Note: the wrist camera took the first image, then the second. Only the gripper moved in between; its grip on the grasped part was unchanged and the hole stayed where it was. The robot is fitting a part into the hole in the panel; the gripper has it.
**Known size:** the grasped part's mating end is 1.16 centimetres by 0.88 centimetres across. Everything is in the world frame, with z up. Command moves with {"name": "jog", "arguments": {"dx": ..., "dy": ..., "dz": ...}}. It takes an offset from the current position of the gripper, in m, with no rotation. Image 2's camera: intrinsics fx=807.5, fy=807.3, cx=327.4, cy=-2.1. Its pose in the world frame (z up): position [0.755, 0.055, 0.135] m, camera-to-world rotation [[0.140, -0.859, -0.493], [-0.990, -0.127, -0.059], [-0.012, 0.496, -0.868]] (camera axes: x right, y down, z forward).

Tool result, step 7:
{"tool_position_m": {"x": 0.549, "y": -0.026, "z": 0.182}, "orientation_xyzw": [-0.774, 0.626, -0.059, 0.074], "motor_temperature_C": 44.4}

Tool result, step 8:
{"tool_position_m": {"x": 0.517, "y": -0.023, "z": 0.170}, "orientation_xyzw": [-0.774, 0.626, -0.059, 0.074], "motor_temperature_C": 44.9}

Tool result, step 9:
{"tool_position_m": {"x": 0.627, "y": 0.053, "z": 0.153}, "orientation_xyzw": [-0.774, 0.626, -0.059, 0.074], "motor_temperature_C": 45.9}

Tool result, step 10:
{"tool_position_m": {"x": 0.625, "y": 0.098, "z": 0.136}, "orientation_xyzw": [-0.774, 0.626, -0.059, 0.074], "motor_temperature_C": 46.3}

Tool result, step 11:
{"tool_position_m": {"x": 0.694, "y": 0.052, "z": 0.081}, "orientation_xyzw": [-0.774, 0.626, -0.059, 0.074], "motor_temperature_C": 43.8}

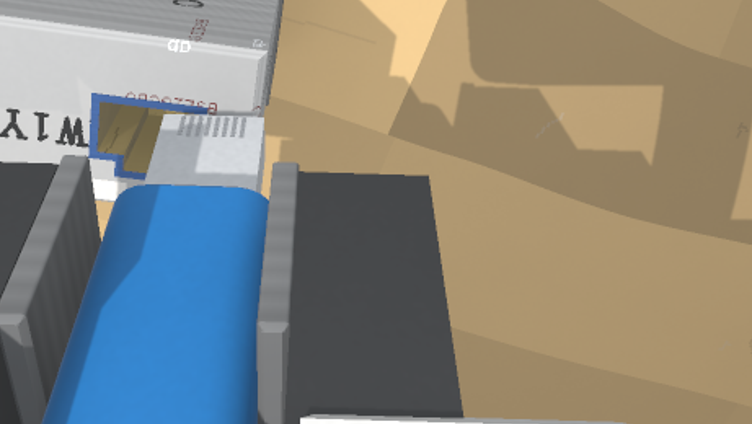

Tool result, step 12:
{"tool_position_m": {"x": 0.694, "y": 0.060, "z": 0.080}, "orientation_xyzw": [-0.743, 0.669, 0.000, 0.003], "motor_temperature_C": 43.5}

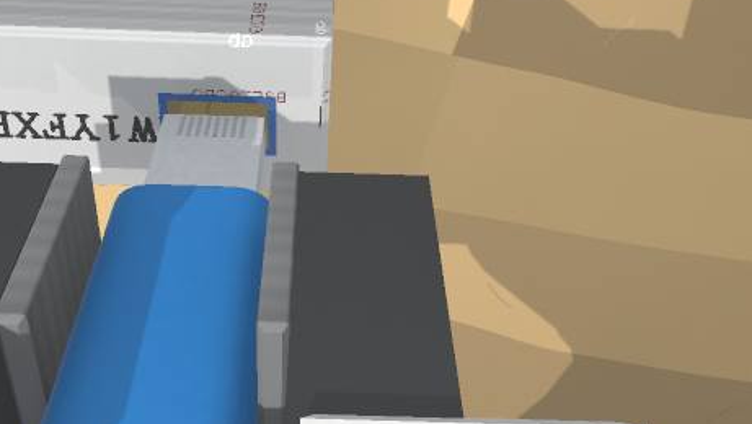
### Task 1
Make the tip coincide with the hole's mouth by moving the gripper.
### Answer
{"name": "jog", "arguments": {"dx": 0.000, "dy": 0.000, "dz": -0.002}}
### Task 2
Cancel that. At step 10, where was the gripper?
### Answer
{"x": 0.625, "y": 0.098, "z": 0.136}
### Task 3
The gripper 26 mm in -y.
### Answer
{"name": "jog", "arguments": {"dx": 0.000, "dy": -0.026, "dz": 0.000}}
